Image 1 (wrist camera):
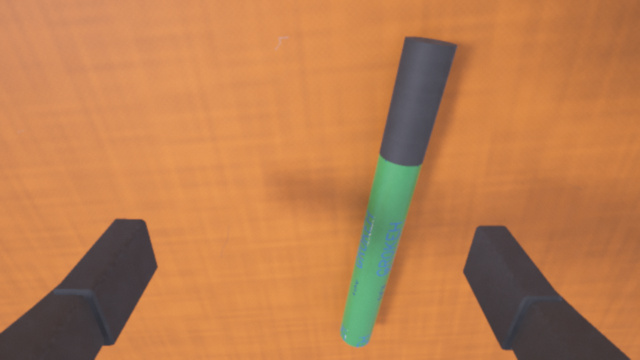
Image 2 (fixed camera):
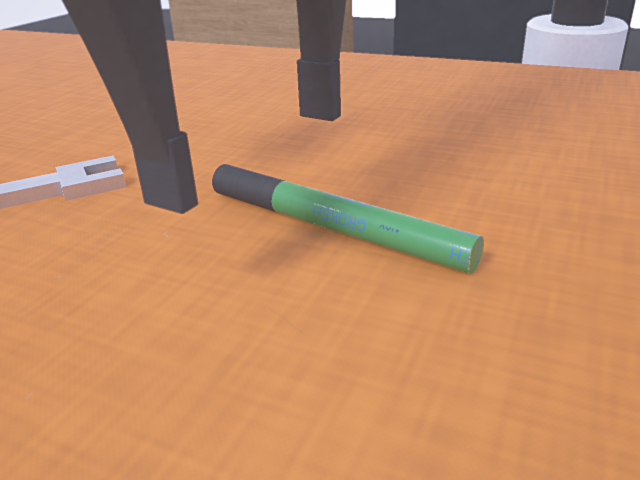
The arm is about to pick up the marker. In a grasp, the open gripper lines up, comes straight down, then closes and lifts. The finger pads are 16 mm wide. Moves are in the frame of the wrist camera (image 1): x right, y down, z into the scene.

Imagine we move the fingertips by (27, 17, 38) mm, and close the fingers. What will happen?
The fingers miss it, and close on air.
